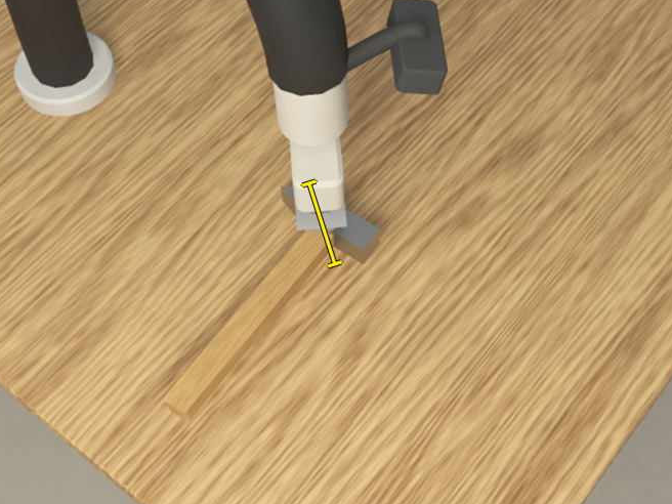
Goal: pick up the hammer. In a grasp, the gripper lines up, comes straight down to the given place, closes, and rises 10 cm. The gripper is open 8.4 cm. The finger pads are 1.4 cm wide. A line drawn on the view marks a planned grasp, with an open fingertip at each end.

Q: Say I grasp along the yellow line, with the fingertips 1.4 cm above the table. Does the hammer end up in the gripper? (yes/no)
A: no
